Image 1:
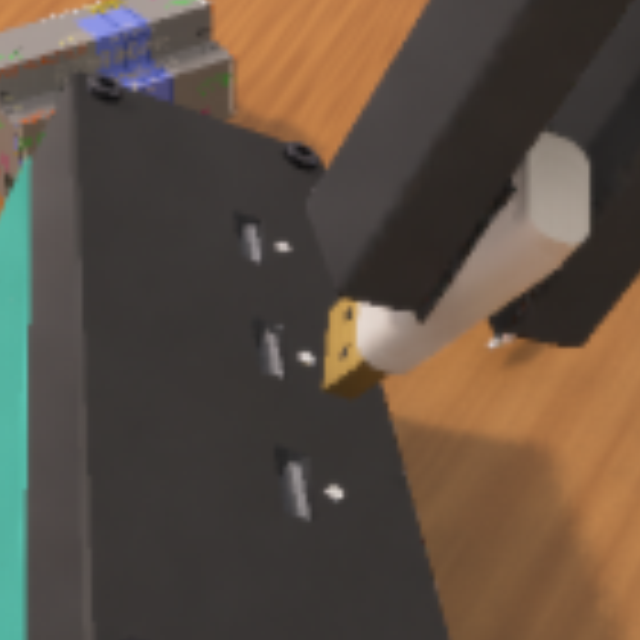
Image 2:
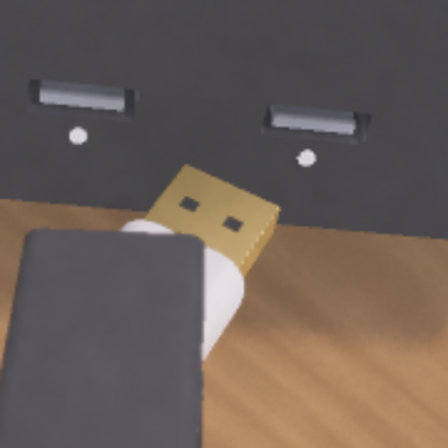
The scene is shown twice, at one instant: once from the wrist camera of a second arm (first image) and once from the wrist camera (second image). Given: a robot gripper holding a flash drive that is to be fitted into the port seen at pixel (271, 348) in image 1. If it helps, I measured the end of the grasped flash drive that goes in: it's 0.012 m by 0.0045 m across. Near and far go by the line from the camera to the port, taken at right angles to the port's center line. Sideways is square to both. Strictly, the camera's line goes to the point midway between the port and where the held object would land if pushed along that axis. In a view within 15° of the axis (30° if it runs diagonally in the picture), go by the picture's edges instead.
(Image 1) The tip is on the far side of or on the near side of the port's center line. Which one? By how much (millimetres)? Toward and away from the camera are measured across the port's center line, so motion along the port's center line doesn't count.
Near side, 7 mm
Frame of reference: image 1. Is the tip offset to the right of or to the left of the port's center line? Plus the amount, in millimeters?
Right, 8 mm
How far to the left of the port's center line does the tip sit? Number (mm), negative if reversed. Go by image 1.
-8
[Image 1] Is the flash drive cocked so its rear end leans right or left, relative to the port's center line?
Right
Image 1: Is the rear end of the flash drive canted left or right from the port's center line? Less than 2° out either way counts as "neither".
Right
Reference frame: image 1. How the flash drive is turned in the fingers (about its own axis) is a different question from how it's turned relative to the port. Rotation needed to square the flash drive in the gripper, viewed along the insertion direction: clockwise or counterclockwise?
Counterclockwise
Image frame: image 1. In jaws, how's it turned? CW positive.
+8.0°
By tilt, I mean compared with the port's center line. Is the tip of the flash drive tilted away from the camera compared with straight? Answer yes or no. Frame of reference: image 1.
yes
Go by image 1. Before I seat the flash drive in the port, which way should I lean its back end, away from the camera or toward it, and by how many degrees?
Away from the camera, by 25.4 degrees.
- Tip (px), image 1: [341, 355]
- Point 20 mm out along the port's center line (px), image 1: [337, 234]
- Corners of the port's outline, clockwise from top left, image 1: [250, 316], [282, 326], [292, 381], [260, 371]
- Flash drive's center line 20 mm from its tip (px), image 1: [420, 294]
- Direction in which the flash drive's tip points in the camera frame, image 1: [-0.33, 0.45, 0.83]
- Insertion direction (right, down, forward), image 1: [-0.36, 0.79, 0.50]
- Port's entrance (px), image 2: [316, 124]
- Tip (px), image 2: [229, 198]
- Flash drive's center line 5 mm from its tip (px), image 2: [210, 224]
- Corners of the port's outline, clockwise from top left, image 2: [268, 103], [372, 114], [362, 144], [259, 134]
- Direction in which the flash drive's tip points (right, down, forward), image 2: [0.43, -0.61, 0.66]
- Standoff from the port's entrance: 9 mm
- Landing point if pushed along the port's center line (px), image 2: [225, 145]
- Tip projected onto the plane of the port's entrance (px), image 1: [311, 403]
